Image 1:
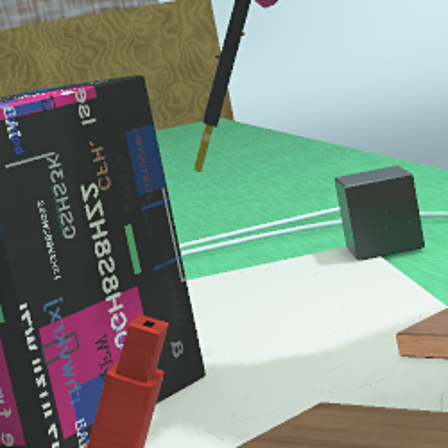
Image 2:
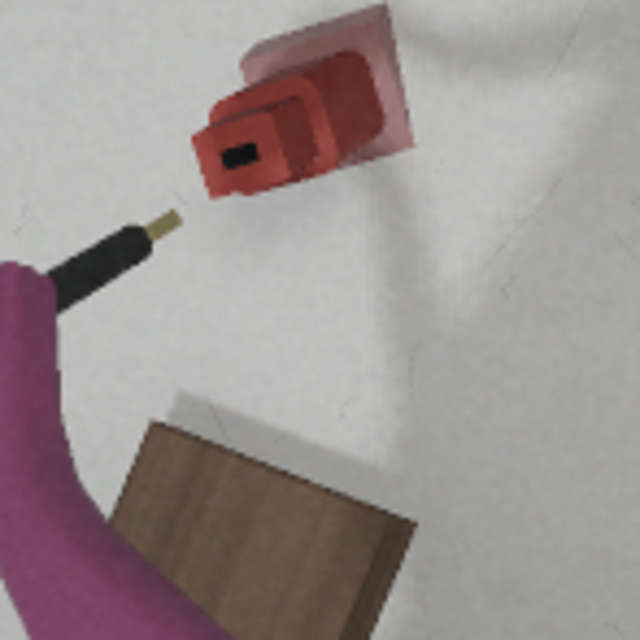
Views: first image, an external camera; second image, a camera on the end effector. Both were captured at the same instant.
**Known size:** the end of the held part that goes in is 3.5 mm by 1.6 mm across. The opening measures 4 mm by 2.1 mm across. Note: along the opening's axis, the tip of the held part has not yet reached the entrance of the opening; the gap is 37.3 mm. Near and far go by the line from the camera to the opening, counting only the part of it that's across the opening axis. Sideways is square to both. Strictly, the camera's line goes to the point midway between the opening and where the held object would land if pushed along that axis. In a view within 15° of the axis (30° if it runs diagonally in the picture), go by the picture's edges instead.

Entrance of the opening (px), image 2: (239, 156)
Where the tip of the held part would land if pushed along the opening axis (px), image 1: (157, 319)

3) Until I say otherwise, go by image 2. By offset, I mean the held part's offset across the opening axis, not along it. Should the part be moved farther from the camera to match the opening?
Yes

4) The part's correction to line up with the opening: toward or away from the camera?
Away
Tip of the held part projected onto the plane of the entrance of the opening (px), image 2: (282, 150)
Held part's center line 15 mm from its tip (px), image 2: (100, 264)
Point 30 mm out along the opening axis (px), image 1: (181, 202)
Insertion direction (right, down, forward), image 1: [-0.29, 0.93, 0.23]

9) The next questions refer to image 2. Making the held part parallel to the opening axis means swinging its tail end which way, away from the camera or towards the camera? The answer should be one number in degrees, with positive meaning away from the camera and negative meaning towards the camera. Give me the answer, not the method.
0

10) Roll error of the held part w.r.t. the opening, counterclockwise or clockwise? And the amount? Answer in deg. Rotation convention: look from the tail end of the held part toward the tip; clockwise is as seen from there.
Can't tell exactly from this view: somewhere between 5° clockwise and 27° counterclockwise. I'd look again from closer, or from another side.
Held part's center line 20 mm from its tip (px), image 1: (219, 86)
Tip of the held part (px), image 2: (163, 225)
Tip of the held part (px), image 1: (197, 170)
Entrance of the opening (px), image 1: (148, 324)
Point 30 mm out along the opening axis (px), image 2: (141, 213)

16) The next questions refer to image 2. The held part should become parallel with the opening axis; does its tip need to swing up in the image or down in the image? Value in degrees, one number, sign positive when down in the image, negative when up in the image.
0

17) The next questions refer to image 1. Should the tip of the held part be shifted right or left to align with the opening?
Left

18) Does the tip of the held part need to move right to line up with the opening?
No
